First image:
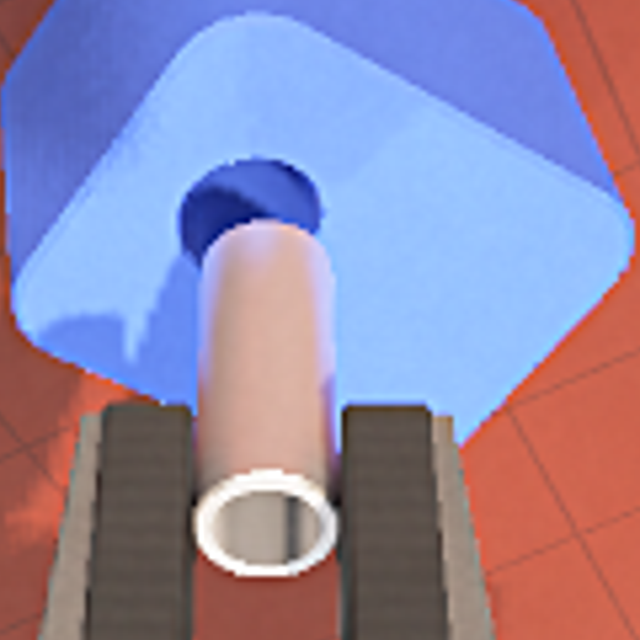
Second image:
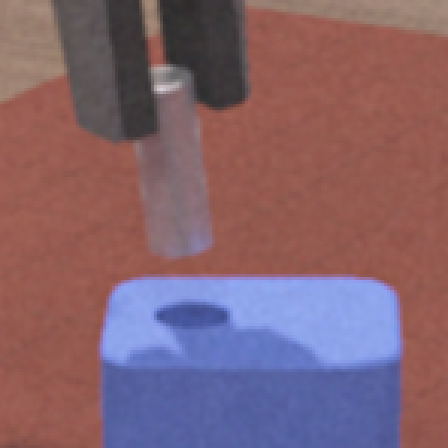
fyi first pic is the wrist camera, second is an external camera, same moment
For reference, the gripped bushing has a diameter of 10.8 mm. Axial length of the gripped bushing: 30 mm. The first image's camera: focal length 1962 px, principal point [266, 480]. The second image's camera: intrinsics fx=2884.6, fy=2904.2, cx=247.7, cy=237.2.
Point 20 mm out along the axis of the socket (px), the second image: [191, 201]
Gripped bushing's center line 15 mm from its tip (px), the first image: [266, 394]
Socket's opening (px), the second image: [192, 314]
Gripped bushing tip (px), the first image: [266, 274]
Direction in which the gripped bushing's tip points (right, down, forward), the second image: [0.11, 0.91, 0.40]
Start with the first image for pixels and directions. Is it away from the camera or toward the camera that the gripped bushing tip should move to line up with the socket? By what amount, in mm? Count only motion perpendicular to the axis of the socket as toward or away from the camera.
3.2 mm away
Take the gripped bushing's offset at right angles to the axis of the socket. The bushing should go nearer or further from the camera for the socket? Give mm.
Further, 3.2 mm.
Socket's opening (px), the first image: [251, 221]
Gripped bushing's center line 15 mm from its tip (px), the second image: [170, 160]
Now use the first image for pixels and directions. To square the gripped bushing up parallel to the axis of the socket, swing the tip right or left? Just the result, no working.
Left
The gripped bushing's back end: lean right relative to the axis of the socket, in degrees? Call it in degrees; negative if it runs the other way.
-8
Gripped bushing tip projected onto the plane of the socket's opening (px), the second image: [181, 309]
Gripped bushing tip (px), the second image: [181, 243]
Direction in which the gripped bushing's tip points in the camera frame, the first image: [0.00, -0.70, 0.72]
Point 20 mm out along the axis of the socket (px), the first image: [282, 367]
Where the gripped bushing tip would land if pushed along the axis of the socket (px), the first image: [249, 191]
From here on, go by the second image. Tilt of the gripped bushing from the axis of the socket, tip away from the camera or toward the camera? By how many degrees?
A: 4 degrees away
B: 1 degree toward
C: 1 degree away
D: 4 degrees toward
A
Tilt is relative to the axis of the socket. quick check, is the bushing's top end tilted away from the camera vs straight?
no
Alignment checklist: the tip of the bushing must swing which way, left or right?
left
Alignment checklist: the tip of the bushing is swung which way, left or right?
right
